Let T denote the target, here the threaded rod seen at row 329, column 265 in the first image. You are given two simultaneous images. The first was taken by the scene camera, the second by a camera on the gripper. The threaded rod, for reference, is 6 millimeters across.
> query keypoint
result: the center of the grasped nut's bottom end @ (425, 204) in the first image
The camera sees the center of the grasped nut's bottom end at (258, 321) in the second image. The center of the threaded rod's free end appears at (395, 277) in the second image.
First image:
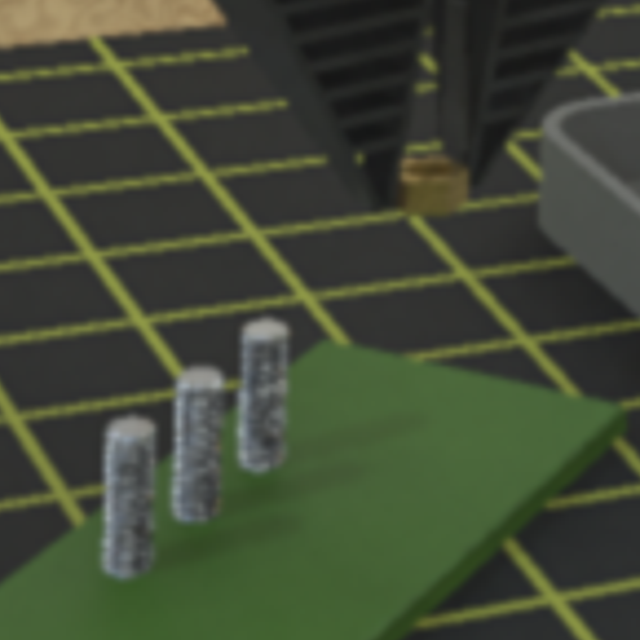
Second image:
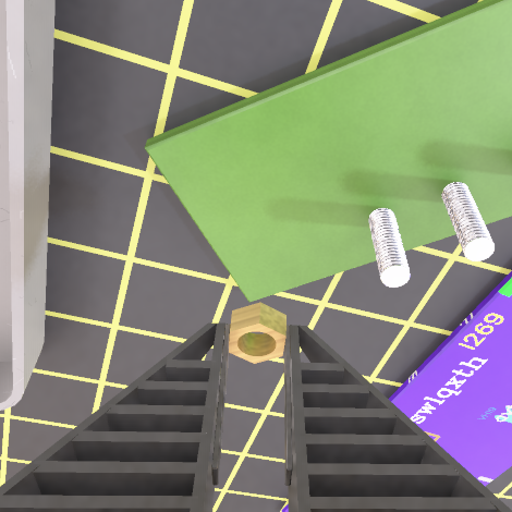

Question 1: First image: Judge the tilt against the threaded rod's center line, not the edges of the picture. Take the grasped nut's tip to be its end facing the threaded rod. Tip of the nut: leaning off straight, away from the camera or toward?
Toward

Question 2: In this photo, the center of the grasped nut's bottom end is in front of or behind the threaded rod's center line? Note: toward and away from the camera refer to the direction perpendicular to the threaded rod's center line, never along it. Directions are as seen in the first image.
behind

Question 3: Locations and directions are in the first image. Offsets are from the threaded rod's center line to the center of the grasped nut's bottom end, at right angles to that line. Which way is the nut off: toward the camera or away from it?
Away from the camera, 17 mm.
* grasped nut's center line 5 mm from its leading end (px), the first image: (427, 170)
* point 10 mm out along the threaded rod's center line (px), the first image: (268, 260)
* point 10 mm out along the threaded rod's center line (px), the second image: (404, 314)
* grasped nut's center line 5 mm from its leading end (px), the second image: (256, 343)
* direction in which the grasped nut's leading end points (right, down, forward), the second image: [-0.01, -0.65, 0.76]
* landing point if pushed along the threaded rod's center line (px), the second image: (259, 279)
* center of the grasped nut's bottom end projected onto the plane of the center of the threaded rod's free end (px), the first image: (422, 278)
